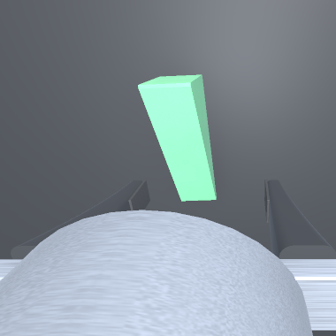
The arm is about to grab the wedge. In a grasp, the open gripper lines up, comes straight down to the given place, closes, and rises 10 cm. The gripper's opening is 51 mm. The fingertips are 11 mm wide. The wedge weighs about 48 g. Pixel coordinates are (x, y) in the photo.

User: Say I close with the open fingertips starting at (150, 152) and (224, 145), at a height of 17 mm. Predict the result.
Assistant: It's held firmly, and lifts cleanly.
